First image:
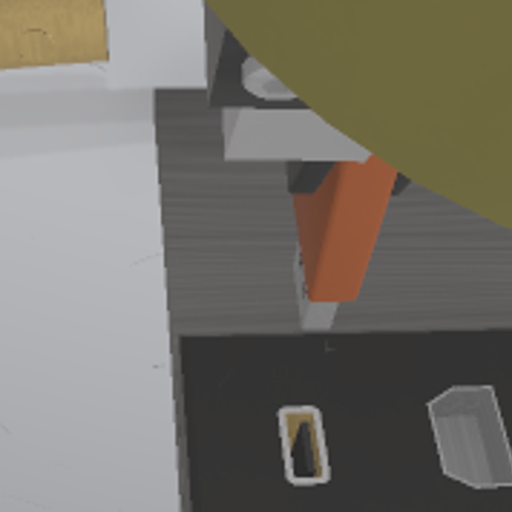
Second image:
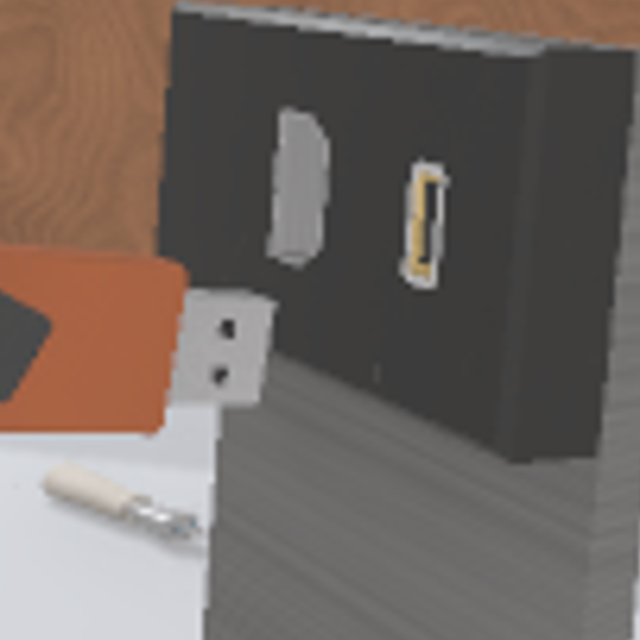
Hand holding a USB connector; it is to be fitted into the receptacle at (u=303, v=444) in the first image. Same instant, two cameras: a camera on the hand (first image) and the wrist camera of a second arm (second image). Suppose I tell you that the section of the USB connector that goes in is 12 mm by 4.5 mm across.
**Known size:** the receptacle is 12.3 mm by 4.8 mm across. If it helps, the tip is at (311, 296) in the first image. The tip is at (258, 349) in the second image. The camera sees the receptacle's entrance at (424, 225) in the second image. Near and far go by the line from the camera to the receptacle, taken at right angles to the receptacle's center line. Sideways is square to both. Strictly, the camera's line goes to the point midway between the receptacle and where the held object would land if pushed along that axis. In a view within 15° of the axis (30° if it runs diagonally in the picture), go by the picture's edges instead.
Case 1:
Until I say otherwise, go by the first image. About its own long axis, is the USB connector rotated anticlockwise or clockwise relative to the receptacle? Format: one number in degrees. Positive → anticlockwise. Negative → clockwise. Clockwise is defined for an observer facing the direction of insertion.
-1
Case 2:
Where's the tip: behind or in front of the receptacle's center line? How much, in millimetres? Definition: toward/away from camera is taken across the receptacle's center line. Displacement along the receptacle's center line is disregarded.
Behind, 13 mm
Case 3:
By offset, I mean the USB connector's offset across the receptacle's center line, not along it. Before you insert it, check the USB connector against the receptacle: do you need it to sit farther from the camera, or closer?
Closer
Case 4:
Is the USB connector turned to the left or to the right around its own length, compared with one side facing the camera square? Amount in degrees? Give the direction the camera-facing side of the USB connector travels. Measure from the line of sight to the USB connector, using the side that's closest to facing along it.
Right, 19°
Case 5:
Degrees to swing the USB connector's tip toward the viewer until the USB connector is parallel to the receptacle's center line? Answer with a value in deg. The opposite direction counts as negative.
6
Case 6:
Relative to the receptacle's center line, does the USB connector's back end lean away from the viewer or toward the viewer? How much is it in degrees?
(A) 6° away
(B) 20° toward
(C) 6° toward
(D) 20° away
C
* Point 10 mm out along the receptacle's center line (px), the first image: (314, 412)
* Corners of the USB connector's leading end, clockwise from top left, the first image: (292, 265), (320, 264), (330, 329), (301, 330)
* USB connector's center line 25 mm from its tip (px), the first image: (338, 190)
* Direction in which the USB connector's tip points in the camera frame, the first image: [0.03, 0.55, 0.84]
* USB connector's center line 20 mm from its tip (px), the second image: (94, 341)
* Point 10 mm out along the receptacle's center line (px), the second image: (351, 225)
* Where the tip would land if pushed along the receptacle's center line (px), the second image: (415, 342)
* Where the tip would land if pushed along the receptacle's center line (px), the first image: (291, 373)
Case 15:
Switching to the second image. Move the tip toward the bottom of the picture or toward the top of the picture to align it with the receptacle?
Up
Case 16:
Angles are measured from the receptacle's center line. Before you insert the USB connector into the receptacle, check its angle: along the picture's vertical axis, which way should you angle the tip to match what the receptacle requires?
Up
